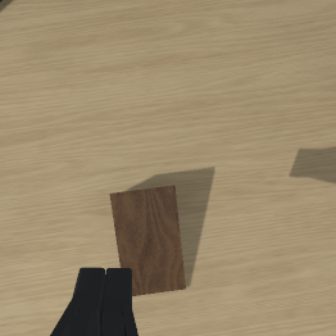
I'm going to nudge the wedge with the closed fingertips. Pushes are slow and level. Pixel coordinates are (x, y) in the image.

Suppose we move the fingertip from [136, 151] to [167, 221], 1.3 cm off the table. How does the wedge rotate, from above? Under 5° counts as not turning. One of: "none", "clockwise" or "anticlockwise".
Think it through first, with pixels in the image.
In the image, it goes mostly down.
The center of mass is at [146, 228].
The push's line passes right of the center of mass.
Pushing down, right of the center of mass, turns it clockwise.
Answer: clockwise
